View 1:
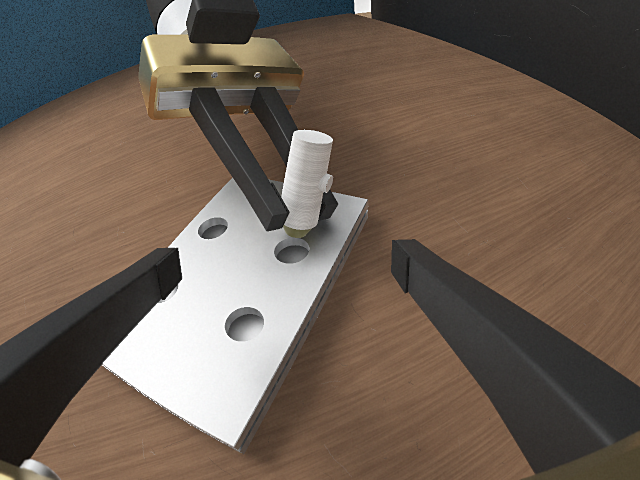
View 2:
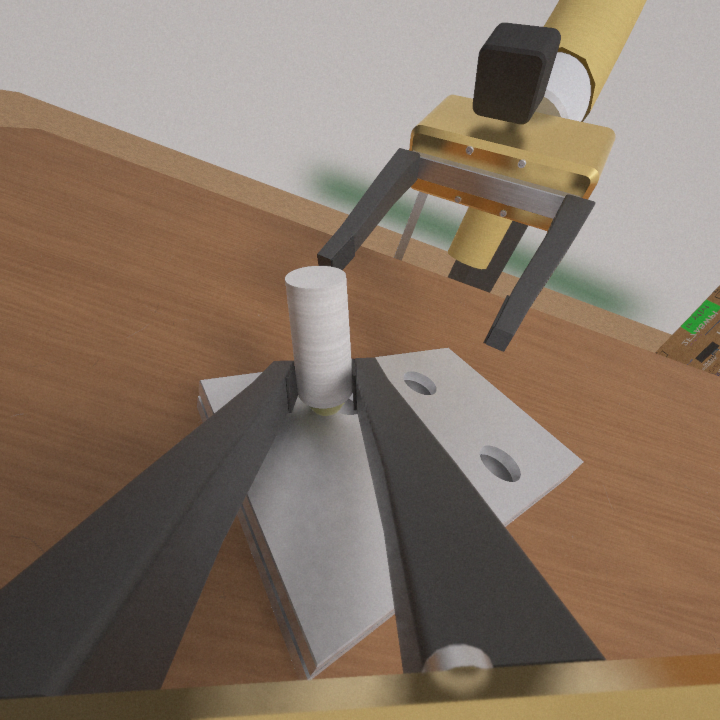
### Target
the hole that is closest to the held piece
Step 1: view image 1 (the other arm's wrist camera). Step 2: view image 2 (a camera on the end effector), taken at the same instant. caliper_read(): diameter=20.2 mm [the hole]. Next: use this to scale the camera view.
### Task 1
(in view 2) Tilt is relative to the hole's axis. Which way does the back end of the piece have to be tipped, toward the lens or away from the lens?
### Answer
Away from the lens
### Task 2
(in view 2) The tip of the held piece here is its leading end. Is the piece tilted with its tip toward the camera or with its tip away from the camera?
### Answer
It's tilted 4.9° with its tip away from the camera.
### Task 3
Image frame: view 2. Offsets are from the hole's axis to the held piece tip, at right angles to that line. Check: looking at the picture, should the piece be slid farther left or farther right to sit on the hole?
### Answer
Farther right
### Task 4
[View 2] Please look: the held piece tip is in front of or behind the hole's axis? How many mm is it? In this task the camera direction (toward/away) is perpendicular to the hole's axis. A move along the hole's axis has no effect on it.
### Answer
In front, 11.0 mm
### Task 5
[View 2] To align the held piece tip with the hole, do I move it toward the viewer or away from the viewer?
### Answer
Away
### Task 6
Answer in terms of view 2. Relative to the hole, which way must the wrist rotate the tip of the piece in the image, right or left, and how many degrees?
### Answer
Left, 18.2 degrees
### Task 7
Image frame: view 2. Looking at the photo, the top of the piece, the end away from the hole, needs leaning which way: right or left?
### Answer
right
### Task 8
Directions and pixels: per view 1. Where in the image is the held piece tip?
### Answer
(295, 231)
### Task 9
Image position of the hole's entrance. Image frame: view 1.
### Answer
(291, 250)
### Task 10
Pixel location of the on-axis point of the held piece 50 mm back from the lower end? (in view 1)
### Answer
(310, 152)
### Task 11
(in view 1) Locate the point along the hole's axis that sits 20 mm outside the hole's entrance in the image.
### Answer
(286, 224)
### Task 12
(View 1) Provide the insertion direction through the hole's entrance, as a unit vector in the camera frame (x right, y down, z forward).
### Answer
[0.08, 0.70, 0.71]
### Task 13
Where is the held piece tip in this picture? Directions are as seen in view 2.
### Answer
(326, 405)
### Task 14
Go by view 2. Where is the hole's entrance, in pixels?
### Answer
(344, 399)
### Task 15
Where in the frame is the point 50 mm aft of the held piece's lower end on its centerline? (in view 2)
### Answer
(317, 300)
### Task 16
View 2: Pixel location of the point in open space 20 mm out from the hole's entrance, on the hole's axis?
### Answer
(357, 365)
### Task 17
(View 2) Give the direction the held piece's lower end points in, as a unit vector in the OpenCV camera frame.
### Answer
[0.01, 0.83, 0.56]
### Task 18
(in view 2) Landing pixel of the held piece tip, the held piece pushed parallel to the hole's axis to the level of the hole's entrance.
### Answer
(325, 409)
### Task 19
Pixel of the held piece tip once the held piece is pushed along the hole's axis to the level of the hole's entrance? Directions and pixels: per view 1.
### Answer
(296, 234)
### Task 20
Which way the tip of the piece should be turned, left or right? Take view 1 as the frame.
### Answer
It should be turned to the right.
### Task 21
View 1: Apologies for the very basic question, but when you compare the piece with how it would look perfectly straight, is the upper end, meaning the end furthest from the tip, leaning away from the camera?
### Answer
Yes
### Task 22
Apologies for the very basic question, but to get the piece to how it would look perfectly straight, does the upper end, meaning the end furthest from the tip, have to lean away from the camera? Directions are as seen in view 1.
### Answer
No
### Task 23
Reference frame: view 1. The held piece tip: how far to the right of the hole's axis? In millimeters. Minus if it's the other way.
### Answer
4.3
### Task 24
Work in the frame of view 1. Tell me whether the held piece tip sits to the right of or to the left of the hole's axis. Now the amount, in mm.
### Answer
Right, 4.3 mm
